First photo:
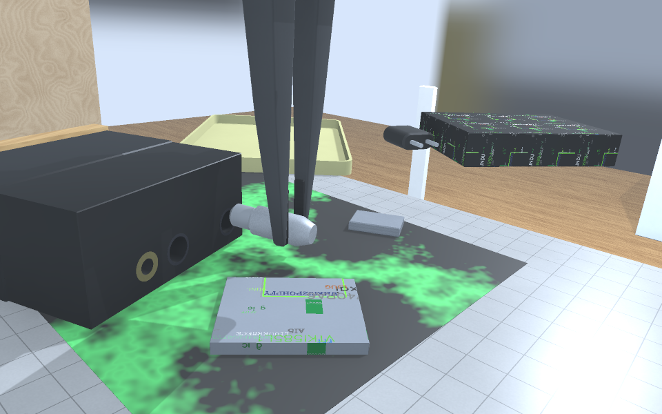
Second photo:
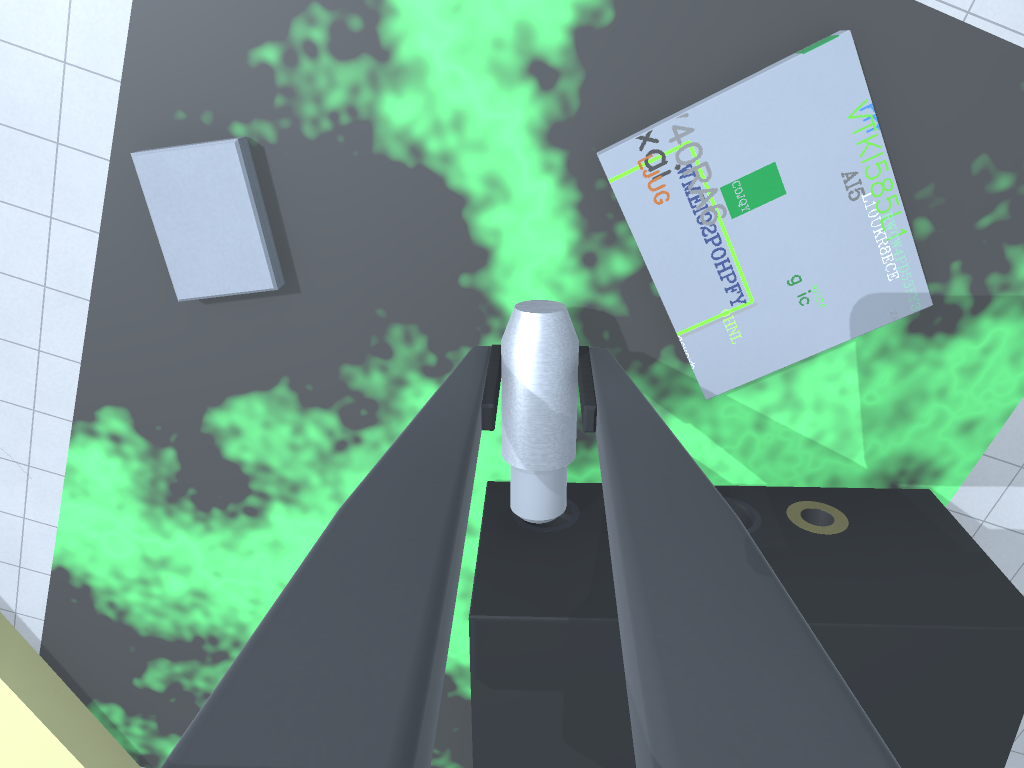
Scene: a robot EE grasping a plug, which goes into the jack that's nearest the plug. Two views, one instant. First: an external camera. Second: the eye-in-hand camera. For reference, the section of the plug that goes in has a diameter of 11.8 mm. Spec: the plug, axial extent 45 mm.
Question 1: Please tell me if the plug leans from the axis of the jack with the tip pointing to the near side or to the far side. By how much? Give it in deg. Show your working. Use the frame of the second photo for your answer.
Tip at [538, 513]
30 mm back along its center line: [539, 381]
If it were straight, that would be at [540, 384]
The difference has a component of 2.9 px to the far side
At about 2.03 px/mm, that's 2.9 / 2.03 = 1.4 mm
Its rear end leans asin(1.4 / 30) = 3° that way, so its tip points to the near side
Final answer: near side, 3 degrees
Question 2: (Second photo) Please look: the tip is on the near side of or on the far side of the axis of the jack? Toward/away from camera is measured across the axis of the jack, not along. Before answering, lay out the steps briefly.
The second photo: tip at [538, 513], jack at [545, 512]
The first photo: tip at [233, 213], jack at [228, 221]
Let g be the gap along the axis, d the offset away from the second photo's camera, and s the offset to the right in the second photo
s ≈ -1.6 mm
In the second photo it looks -0.3 mm out along the axis: 0.83 g + 0.55 d = -0.3
In the first photo it looks -4.5 mm across the axis (down is positive): 0.91 d + 0.42 s = -4.5
Solving: g = 2.4 mm, d = -4.2 mm
Final answer: near side
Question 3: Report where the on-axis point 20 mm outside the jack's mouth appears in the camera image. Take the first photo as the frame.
[261, 228]
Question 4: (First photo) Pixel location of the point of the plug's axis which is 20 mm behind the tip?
[267, 222]
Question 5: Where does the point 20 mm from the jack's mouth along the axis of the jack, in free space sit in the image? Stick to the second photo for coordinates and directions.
[547, 430]
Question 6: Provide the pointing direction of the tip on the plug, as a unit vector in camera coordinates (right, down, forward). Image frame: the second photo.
[0.00, 0.94, 0.35]
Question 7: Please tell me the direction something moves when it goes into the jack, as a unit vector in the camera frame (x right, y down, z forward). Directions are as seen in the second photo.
[-0.01, 0.92, 0.40]
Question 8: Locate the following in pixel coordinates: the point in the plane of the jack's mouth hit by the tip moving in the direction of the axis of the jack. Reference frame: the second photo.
[538, 522]
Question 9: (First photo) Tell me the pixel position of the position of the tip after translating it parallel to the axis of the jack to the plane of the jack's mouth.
[229, 213]
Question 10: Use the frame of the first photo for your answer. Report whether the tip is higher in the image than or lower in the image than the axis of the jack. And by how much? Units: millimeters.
higher, 4.5 mm
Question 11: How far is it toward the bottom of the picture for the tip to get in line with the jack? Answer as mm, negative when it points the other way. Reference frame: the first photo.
4.5
